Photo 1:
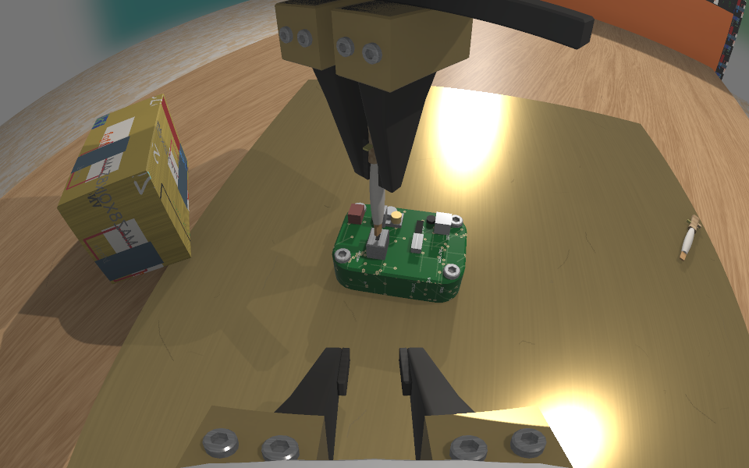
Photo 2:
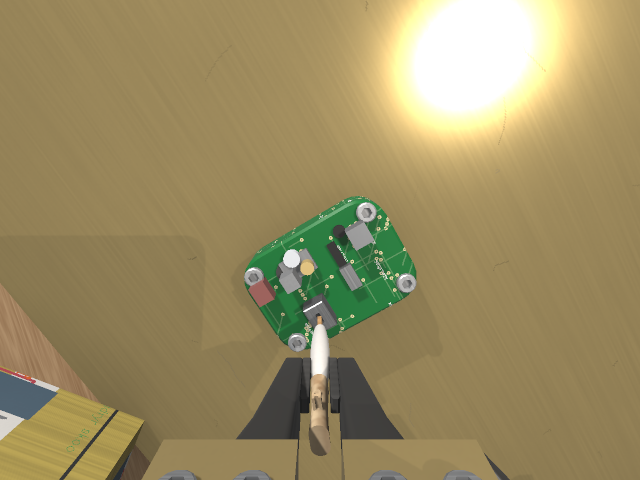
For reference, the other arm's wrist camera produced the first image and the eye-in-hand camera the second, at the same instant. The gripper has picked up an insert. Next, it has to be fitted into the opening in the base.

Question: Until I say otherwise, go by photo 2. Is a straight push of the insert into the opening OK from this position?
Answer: Not yet. Turn the insert 23° counterclockwise, as seen from its rear end. Then push it straight in.
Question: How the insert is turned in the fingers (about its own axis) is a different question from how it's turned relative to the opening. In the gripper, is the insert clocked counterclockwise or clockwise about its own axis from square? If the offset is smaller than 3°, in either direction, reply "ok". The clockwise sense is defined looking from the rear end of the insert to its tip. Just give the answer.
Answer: Counterclockwise
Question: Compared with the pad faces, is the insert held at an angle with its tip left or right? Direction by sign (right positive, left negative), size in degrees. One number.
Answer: 0
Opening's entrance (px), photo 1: [377, 236]
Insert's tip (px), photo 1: [378, 234]
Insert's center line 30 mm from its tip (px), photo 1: [376, 172]
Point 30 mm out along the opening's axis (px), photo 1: [376, 175]
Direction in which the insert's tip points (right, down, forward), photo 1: [0.02, 0.69, 0.72]
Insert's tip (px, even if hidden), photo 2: [320, 320]
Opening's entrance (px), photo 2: [320, 318]
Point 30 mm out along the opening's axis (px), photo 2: [319, 369]
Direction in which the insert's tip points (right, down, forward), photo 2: [0.00, -0.22, 0.98]
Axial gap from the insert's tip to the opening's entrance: 1.5 mm
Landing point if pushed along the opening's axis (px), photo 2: [320, 318]
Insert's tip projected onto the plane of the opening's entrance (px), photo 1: [378, 236]
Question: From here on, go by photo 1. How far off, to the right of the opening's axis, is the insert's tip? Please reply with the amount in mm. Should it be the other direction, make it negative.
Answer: 0.1
